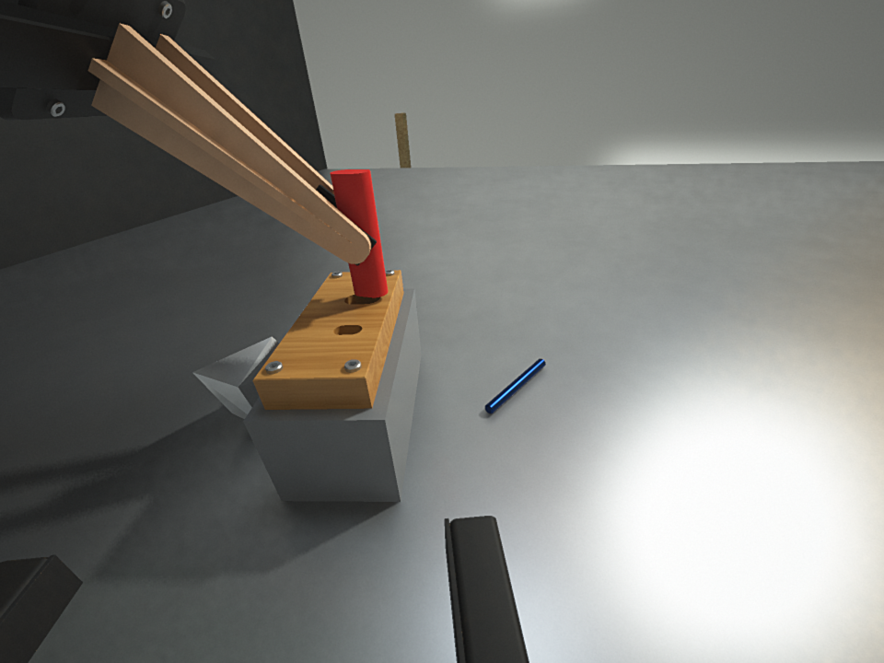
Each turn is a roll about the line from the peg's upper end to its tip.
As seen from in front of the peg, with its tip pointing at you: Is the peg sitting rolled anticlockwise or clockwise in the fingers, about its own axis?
Anticlockwise
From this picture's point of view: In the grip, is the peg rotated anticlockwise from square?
No
